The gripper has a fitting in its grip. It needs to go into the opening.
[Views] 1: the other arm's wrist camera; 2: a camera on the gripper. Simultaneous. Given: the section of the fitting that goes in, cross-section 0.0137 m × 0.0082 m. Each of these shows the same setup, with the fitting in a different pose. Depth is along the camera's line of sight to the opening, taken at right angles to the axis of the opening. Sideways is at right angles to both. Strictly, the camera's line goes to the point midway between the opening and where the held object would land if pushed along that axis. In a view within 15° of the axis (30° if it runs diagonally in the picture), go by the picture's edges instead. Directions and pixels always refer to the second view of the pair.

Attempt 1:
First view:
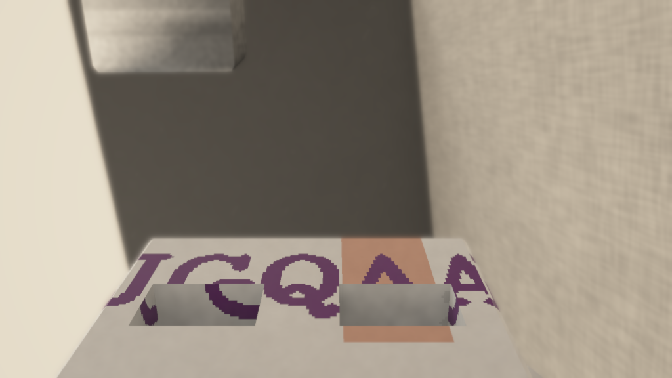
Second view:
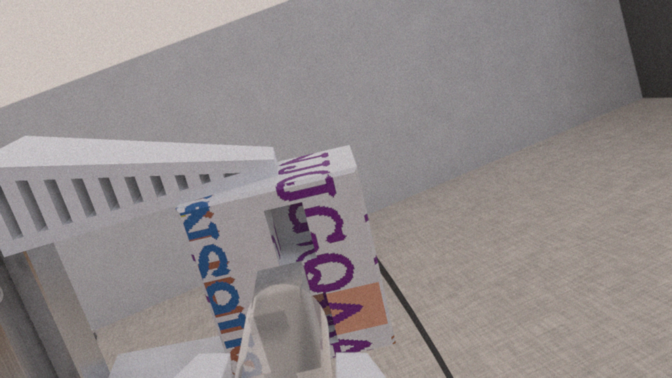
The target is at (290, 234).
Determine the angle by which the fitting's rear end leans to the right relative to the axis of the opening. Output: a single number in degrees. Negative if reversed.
0
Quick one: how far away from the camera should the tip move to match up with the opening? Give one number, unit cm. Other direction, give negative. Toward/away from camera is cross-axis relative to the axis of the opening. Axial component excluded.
0.01
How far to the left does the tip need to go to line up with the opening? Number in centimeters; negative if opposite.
0.02
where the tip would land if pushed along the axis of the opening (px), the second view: (291, 234)
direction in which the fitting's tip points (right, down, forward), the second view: [-0.05, -0.32, 0.95]

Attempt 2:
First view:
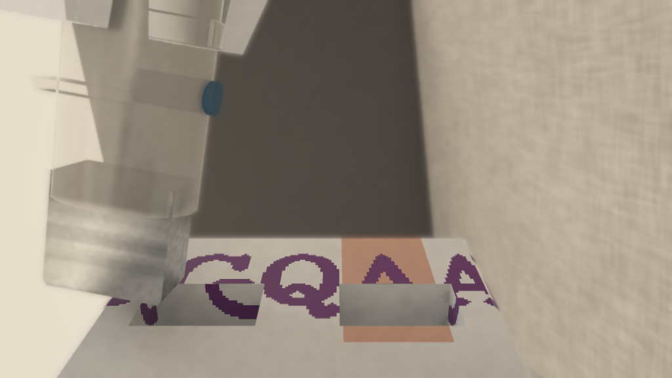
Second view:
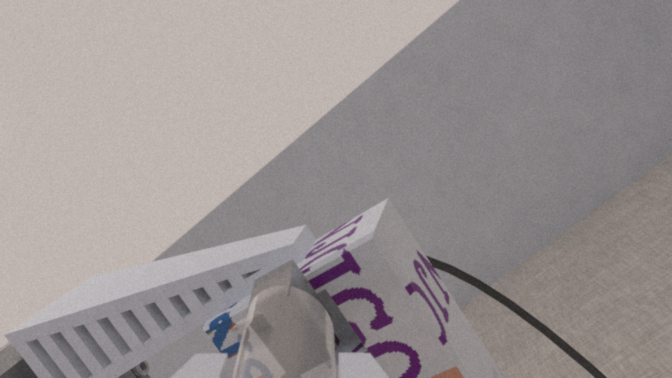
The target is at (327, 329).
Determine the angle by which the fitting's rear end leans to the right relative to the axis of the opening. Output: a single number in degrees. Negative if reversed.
14
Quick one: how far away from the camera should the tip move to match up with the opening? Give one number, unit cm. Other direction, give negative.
0.48
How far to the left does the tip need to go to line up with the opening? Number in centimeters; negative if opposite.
-0.85
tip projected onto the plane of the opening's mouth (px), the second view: (298, 289)
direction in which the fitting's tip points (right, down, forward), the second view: [-0.03, -0.32, 0.95]

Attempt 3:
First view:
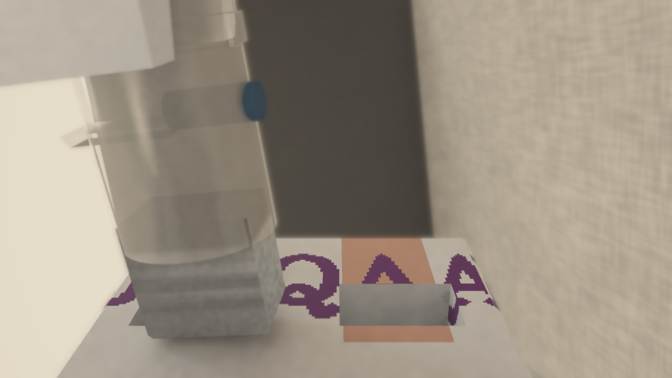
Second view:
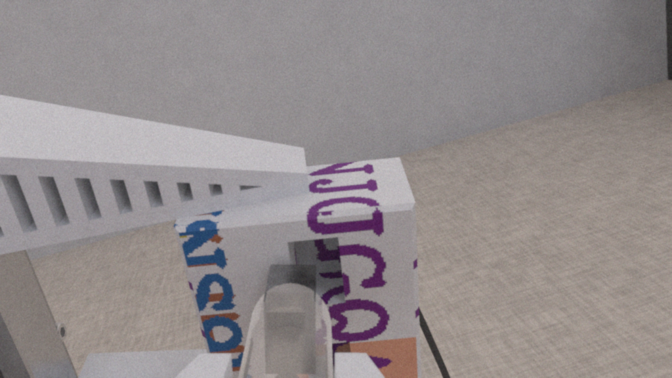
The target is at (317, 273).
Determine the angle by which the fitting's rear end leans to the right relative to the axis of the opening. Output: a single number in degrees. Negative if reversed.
0
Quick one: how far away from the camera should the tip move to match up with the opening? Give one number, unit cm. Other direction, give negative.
-0.42
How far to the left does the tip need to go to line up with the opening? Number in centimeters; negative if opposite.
-0.42
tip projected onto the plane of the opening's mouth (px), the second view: (294, 291)
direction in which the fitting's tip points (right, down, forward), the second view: [-0.03, -0.32, 0.95]

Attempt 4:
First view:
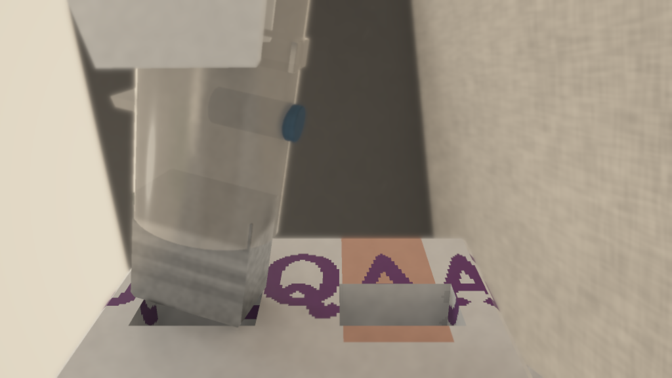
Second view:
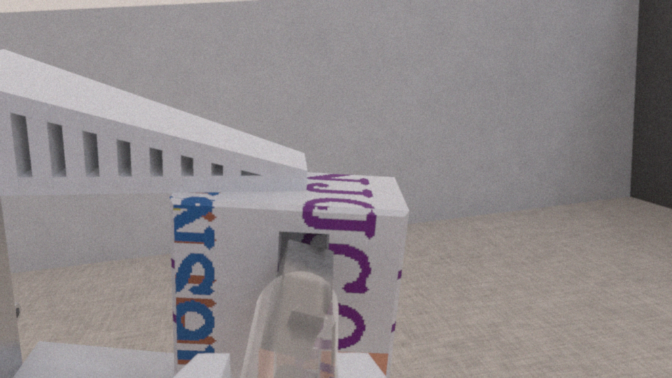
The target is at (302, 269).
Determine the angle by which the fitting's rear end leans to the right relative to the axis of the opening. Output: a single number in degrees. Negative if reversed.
-2
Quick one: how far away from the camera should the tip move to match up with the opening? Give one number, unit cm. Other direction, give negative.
-0.02
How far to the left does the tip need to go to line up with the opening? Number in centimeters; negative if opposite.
-0.02
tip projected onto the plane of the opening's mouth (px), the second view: (301, 269)
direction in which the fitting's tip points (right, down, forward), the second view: [0.01, -0.47, 0.89]

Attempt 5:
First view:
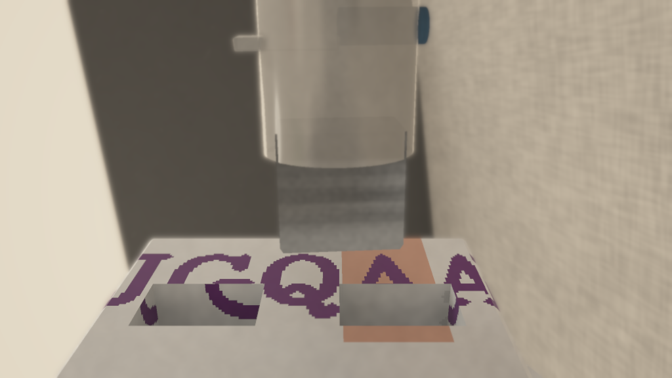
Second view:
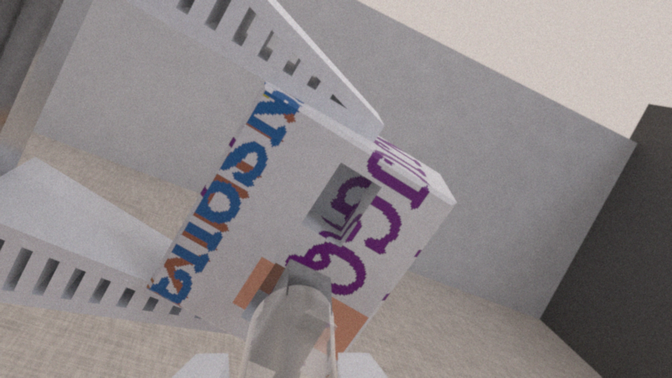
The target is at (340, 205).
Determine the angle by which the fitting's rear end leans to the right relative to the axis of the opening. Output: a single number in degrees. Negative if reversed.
3
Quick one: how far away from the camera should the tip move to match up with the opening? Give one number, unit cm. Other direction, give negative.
-1.57
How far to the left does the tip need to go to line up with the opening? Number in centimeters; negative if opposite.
-0.66
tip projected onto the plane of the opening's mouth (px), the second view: (297, 275)
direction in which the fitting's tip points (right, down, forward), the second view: [-0.03, -0.32, 0.95]
